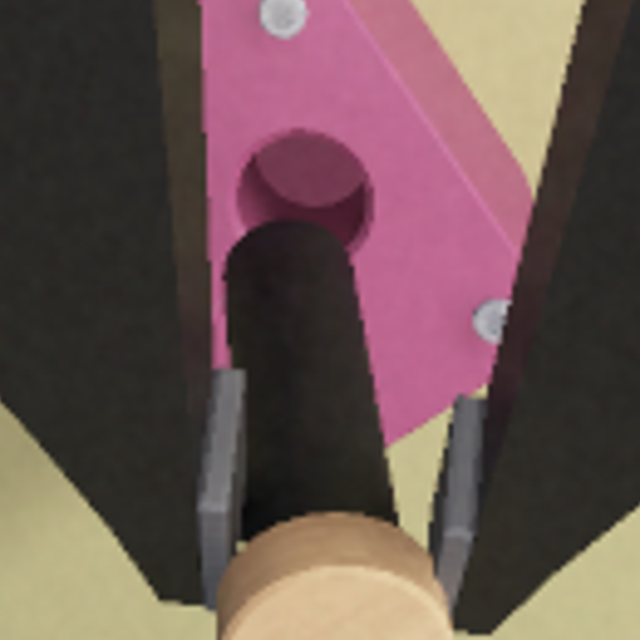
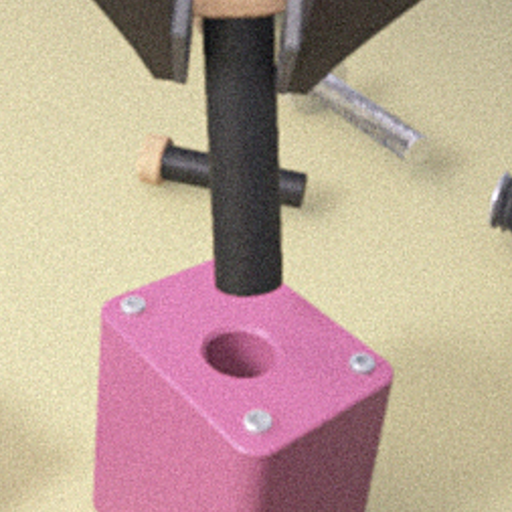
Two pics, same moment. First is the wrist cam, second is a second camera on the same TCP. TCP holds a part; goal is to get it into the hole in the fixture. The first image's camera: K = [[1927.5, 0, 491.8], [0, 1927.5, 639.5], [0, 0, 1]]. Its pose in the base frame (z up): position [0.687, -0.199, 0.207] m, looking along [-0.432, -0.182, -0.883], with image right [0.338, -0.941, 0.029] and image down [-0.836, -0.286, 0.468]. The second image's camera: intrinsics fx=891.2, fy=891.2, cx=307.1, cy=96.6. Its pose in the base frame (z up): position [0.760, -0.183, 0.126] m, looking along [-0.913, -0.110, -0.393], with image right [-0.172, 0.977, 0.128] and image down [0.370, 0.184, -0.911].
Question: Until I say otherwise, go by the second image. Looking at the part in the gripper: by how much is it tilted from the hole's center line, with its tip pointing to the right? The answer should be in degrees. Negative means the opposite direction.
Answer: 9

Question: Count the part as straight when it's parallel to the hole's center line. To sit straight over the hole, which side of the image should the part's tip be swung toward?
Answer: Left

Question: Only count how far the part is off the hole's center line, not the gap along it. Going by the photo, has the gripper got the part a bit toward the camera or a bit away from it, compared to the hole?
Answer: A bit away from the camera, 3.8 mm.

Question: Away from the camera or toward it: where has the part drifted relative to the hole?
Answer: Away from it

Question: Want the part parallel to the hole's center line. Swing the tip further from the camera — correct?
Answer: Yes

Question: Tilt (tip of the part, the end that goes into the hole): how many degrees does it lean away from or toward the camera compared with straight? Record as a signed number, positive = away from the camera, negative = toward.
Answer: -11°

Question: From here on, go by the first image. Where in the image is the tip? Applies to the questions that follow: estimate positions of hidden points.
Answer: (288, 277)

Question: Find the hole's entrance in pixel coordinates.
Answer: (301, 203)

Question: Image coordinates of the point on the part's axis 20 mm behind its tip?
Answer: (303, 397)

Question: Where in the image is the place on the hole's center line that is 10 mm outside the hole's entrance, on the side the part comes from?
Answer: (294, 232)

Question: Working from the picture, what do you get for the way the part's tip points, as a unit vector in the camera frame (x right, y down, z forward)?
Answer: [-0.14, -0.64, 0.75]

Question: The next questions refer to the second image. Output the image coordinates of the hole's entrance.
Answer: (241, 350)

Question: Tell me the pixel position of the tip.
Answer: (249, 282)

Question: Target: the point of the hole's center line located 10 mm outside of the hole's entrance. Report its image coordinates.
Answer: (246, 303)

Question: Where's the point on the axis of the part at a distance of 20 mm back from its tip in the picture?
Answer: (244, 172)

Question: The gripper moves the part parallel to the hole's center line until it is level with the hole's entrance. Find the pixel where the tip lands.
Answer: (242, 336)

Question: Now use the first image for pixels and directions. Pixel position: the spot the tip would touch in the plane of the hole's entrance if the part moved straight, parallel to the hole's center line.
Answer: (296, 241)

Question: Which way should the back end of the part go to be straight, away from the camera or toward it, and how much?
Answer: Toward the camera, 10 degrees.

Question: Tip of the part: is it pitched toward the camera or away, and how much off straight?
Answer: Toward, 10°
